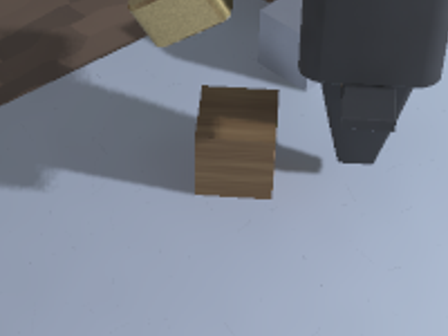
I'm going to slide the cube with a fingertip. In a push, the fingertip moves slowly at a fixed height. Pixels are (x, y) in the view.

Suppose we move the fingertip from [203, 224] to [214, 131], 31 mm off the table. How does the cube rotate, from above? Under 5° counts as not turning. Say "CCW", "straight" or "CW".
CW

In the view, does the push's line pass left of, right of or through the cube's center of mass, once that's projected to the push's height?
Left of it

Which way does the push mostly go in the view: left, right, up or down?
up
